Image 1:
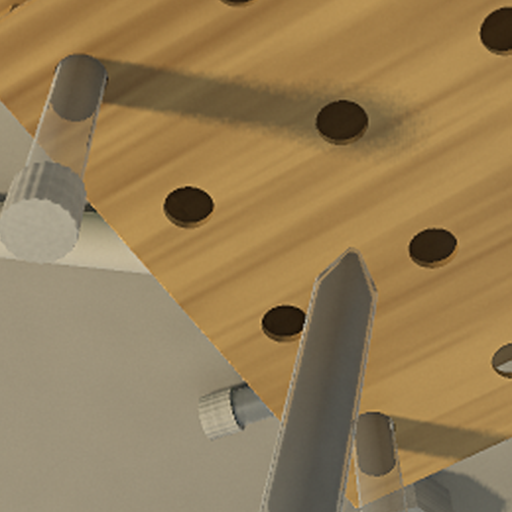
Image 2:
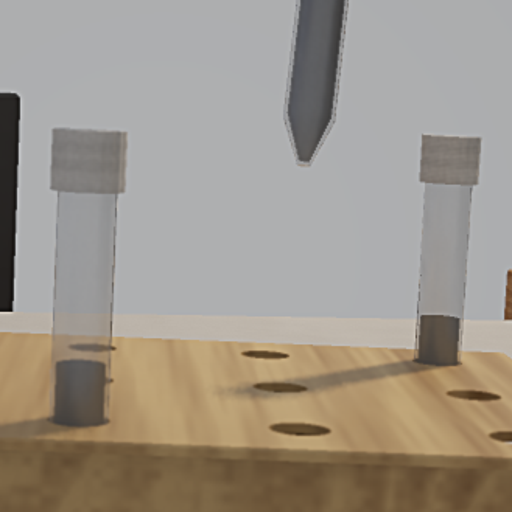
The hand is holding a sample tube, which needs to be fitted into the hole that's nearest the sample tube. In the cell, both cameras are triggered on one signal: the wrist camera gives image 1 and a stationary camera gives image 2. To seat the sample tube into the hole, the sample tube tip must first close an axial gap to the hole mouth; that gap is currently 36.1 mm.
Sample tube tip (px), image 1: [353, 253]
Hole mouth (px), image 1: [341, 123]
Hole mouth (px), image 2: [280, 387]
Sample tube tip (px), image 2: [303, 165]
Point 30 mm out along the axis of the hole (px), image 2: [290, 203]
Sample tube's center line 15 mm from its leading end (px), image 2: [314, 74]
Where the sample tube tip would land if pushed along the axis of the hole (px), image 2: [291, 387]
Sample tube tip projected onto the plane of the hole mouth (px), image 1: [332, 116]
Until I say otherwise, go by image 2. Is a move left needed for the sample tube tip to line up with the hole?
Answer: Yes
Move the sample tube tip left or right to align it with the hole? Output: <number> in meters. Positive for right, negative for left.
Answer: -0.002
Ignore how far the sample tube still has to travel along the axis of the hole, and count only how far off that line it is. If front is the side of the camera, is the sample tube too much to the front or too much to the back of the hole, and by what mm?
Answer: Too much to the back, 1 mm.
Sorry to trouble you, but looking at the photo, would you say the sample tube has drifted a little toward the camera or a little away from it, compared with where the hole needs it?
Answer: away
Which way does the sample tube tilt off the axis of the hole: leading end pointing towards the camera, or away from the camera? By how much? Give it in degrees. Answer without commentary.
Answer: 12.9 deg towards
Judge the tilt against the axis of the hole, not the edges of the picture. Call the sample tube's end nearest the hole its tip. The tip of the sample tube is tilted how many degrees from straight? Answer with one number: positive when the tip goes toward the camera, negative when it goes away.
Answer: +12.9°
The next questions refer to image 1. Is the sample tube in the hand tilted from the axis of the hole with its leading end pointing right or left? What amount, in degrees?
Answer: 13.3 deg right
